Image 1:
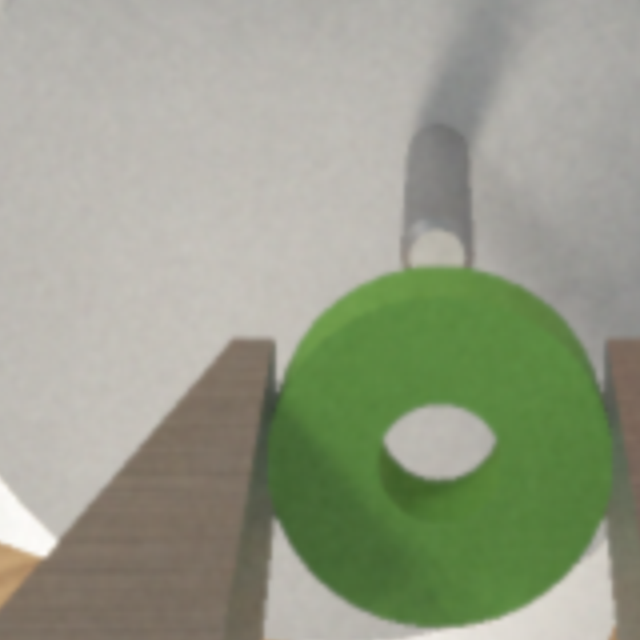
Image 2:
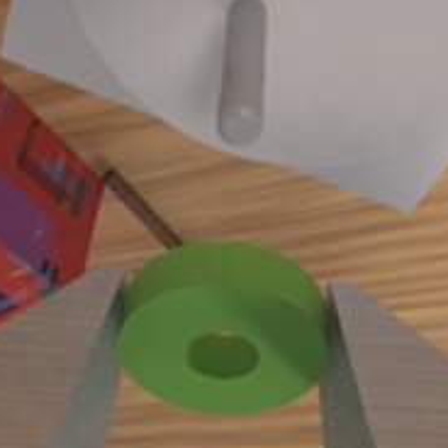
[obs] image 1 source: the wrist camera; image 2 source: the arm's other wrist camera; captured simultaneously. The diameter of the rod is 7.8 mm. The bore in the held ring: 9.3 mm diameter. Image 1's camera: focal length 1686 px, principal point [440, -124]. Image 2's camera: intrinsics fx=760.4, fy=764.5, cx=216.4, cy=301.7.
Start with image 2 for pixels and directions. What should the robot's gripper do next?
It's lined up and straight, so push it straight on.
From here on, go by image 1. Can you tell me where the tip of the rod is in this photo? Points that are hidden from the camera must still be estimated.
[437, 256]
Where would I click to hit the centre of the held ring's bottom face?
[440, 423]
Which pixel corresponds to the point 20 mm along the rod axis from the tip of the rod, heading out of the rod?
[437, 329]
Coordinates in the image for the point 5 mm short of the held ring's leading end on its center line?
[440, 450]
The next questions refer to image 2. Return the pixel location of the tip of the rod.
[239, 130]
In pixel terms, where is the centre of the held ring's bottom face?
[225, 312]
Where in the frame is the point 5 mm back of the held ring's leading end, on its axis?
[223, 342]
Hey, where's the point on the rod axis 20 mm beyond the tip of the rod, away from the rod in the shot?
[234, 211]
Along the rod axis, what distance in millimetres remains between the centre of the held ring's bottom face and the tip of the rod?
39.9 mm
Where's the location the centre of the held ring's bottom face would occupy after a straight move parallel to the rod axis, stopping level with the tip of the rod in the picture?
[238, 130]
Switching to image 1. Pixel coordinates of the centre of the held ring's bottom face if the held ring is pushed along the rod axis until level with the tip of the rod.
[440, 257]
